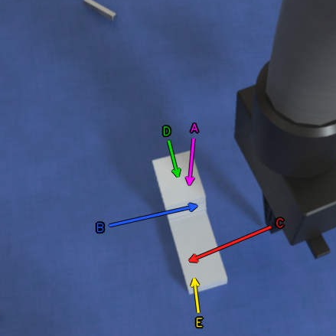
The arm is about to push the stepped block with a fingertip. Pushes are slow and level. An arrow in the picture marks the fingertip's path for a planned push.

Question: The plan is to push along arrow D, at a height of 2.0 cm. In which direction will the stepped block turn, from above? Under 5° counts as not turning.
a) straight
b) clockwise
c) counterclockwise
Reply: a
